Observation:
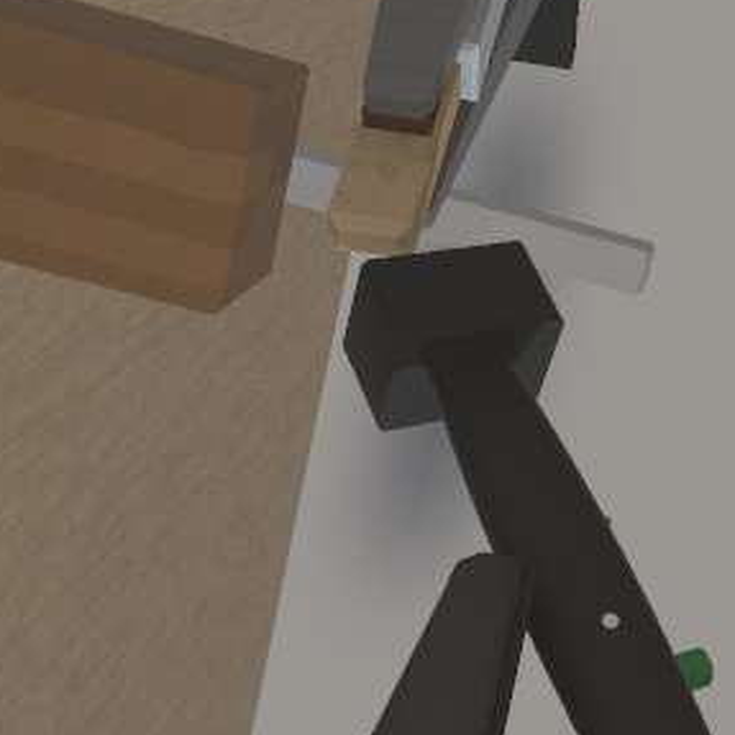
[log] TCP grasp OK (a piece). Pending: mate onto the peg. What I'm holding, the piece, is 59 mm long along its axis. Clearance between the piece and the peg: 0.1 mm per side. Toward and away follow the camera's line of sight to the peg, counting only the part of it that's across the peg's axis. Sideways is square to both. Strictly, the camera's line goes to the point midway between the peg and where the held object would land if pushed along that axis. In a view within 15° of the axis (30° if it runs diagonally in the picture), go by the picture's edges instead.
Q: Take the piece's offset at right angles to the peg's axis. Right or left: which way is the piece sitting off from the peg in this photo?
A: right
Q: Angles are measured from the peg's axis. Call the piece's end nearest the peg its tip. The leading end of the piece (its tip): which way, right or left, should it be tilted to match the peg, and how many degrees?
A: Right, 30.8°
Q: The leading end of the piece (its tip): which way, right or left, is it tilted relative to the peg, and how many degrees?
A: Left, 30.8°
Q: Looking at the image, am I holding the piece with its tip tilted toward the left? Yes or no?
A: Yes
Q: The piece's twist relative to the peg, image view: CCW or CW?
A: CW
